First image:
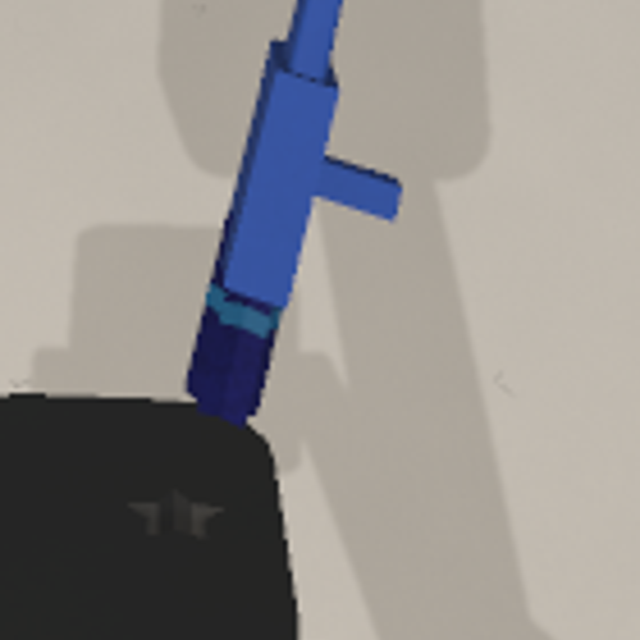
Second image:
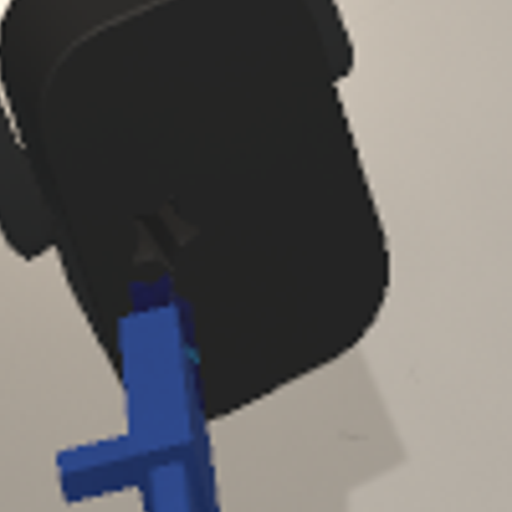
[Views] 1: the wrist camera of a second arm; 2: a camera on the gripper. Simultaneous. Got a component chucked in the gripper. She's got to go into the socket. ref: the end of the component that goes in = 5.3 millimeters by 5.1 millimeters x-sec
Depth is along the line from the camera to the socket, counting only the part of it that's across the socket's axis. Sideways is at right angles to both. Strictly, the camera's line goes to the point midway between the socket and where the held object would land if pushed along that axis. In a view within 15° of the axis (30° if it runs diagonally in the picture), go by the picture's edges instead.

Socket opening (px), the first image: [175, 514]
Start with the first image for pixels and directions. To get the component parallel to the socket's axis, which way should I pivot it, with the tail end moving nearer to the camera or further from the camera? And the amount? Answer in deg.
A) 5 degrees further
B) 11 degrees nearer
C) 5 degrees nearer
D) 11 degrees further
C
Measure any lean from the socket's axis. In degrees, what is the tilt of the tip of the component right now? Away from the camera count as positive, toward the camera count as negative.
-5°
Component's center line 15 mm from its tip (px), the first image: [273, 187]
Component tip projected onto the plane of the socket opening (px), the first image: [220, 509]
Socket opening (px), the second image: [163, 235]
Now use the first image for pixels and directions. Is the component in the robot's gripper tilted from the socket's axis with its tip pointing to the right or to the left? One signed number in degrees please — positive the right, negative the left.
-15
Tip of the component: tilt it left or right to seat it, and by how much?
Right by 15°
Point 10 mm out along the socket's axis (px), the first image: [174, 360]
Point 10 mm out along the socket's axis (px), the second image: [200, 292]
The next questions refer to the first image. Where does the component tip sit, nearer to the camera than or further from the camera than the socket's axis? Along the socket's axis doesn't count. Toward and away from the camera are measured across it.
Further
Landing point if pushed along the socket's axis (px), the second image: [133, 262]
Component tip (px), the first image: [219, 408]
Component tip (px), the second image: [156, 300]
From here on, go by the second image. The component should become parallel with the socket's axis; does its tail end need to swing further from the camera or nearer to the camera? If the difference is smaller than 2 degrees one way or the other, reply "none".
none
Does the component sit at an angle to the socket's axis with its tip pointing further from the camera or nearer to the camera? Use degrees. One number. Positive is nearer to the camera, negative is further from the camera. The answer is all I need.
0
